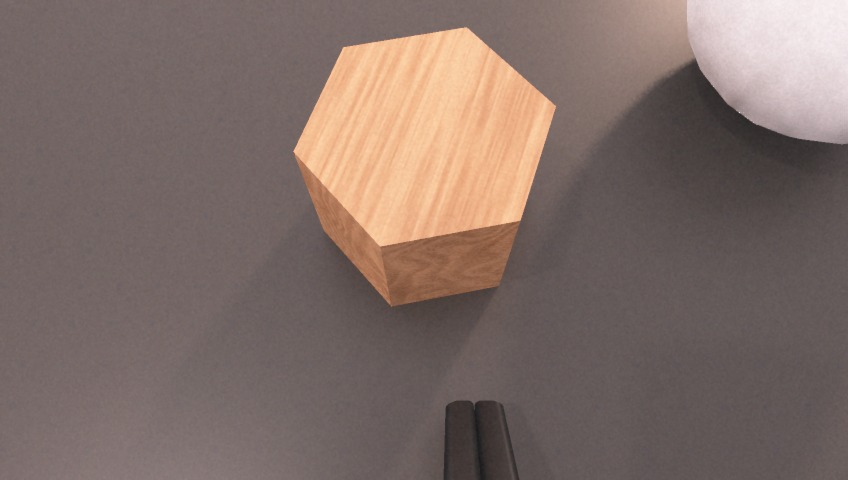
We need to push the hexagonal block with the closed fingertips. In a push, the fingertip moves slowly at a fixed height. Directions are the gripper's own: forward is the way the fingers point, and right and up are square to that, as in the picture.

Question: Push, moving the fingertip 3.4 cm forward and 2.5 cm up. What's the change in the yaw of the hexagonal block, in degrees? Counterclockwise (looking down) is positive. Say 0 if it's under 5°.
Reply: 8

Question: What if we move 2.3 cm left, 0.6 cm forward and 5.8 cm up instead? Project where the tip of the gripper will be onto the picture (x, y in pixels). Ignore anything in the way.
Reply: [351, 147]
